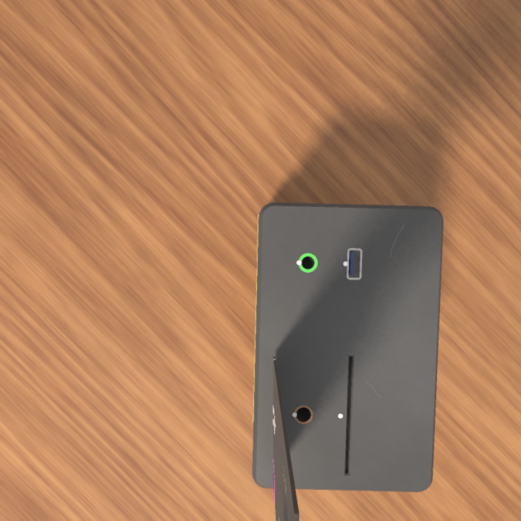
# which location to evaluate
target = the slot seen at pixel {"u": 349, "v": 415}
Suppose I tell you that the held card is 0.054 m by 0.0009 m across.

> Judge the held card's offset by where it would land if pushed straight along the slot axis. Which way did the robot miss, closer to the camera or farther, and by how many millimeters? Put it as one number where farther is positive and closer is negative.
-11.7 mm
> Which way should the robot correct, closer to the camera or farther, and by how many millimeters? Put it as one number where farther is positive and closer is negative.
+11.7 mm
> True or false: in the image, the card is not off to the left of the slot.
False
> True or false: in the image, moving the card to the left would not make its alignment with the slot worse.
False
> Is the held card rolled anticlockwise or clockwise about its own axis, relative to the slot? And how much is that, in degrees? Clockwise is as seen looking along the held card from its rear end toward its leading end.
anticlockwise, 1 degree
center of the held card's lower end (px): [274, 415]
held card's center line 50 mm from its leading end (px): [282, 503]
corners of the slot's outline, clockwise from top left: [349, 358], [352, 358], [348, 472], [345, 472]
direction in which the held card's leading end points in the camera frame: [0.00, -0.03, 1.00]
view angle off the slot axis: 31 degrees
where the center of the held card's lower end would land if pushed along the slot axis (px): [273, 413]
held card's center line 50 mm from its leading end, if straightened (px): [282, 503]
